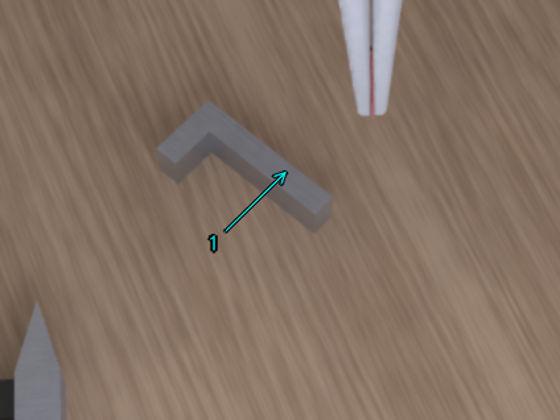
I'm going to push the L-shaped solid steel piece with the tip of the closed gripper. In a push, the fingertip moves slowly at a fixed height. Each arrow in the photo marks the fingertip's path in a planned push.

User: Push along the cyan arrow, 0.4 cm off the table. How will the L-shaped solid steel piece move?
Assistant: It slides, and turns counterclockwise by about 40° (seen from above).
